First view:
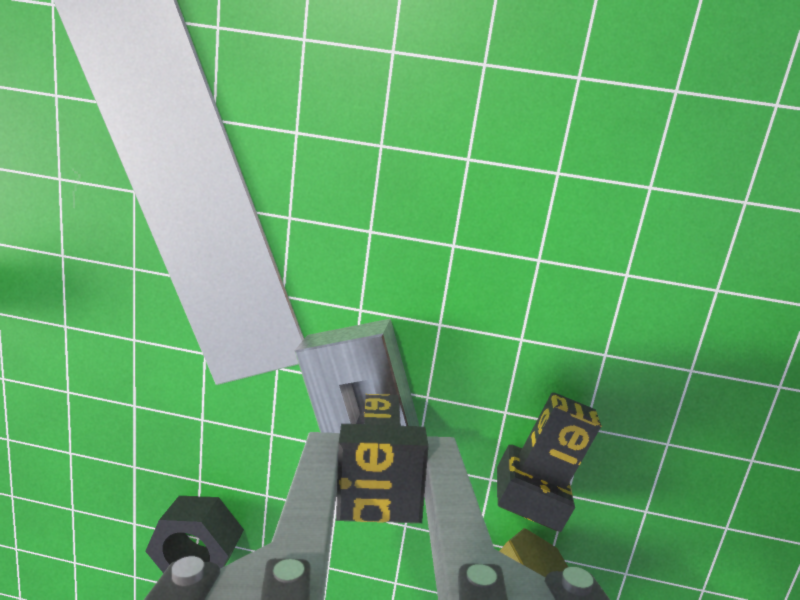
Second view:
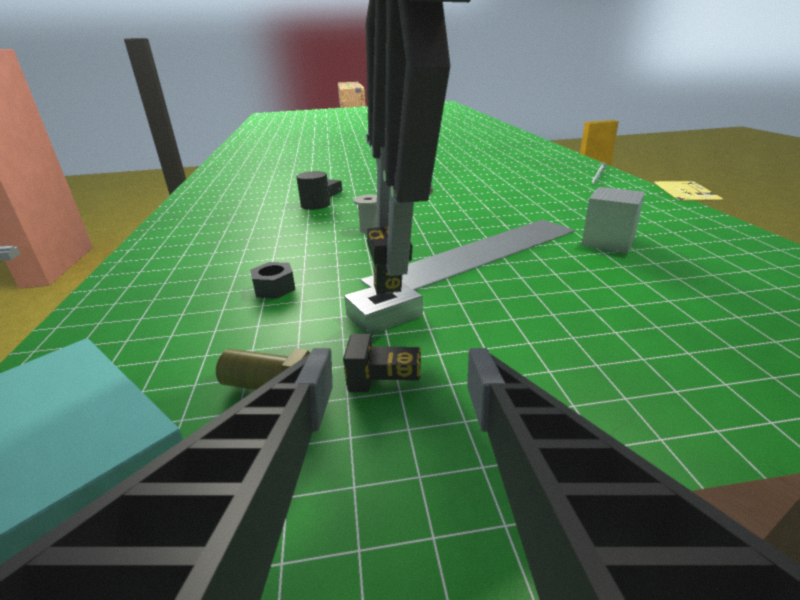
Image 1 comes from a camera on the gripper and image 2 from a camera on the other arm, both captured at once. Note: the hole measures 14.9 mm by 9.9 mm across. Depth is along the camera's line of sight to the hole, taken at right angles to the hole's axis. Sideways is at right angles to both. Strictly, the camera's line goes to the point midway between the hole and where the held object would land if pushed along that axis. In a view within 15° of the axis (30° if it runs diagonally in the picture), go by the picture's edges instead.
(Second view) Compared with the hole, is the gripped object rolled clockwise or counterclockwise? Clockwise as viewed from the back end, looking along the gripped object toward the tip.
Clockwise
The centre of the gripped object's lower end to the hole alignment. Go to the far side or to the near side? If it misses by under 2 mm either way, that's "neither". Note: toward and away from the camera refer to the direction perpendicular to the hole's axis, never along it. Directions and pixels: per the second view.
Far side
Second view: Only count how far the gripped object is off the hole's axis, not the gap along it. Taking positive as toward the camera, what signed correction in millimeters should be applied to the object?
-6.5 mm
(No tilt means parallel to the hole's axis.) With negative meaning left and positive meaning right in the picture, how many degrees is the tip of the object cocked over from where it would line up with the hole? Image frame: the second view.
-5°
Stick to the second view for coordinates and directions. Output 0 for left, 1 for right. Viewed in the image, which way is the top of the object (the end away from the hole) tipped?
1
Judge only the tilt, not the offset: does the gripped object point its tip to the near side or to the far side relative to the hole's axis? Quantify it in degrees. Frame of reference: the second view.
Far side, 10°
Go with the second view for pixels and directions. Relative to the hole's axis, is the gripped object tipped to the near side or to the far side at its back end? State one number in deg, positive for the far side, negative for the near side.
-10
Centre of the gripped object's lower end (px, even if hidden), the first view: (380, 416)
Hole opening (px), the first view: (361, 405)
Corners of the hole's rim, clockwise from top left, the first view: (338, 384), (371, 379), (384, 425), (352, 430)
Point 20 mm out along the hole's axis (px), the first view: (345, 441)
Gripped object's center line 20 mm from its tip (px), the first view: (381, 453)
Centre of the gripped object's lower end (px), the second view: (387, 289)
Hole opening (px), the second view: (382, 297)
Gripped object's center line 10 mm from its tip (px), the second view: (387, 274)
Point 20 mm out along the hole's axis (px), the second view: (380, 265)
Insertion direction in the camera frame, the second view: [0.04, 0.87, 0.49]
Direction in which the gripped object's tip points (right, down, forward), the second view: [-0.05, 0.78, 0.63]
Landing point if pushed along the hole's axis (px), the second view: (388, 302)
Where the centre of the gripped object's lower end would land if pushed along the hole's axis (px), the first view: (386, 402)
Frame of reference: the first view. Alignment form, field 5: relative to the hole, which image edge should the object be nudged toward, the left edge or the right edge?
Left edge
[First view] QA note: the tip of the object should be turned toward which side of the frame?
Right
